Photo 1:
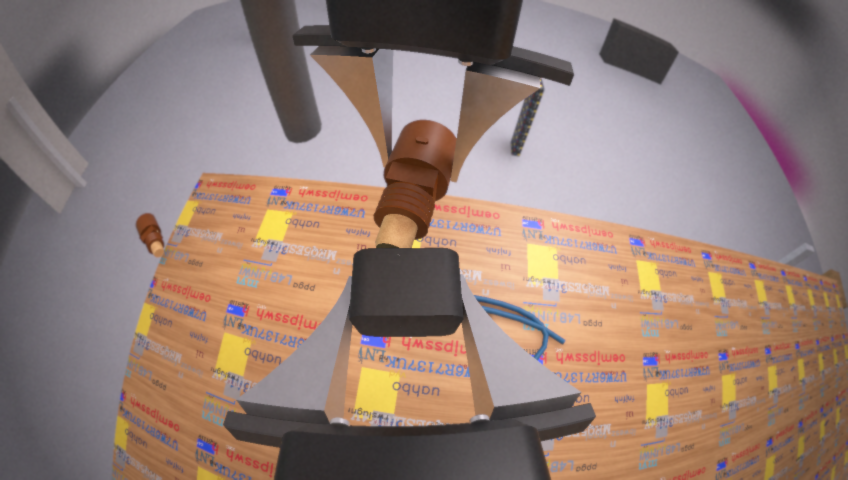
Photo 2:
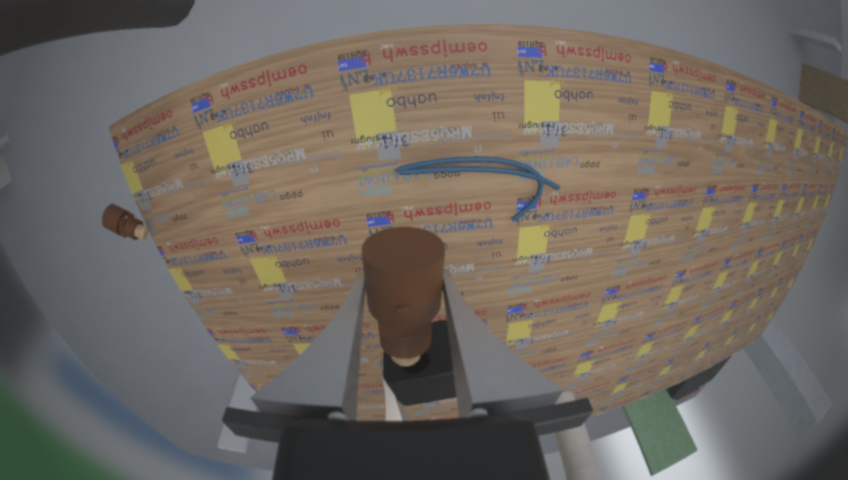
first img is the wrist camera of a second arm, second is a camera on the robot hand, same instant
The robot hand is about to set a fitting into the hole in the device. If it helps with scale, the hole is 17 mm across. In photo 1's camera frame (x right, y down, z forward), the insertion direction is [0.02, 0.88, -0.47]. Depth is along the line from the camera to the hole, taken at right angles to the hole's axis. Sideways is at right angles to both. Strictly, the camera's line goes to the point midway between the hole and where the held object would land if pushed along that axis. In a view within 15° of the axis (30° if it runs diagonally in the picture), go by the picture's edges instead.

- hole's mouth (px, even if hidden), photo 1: (399, 260)
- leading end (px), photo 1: (391, 251)
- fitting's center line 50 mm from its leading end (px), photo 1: (419, 170)
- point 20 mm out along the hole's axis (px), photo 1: (400, 221)
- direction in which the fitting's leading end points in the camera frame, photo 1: [-0.25, 0.85, -0.47]
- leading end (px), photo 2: (405, 355)
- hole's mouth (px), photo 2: (415, 360)
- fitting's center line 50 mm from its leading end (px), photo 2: (404, 288)
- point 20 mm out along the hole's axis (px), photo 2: (404, 339)
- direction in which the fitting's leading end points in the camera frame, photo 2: [-0.01, 0.85, 0.53]
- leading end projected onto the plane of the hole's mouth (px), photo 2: (408, 360)
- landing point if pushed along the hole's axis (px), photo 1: (390, 261)
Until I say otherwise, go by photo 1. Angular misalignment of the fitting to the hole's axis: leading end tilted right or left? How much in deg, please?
left, 16°
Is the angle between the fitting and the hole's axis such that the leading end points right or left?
left
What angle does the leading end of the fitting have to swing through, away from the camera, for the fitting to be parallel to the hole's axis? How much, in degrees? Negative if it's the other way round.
0
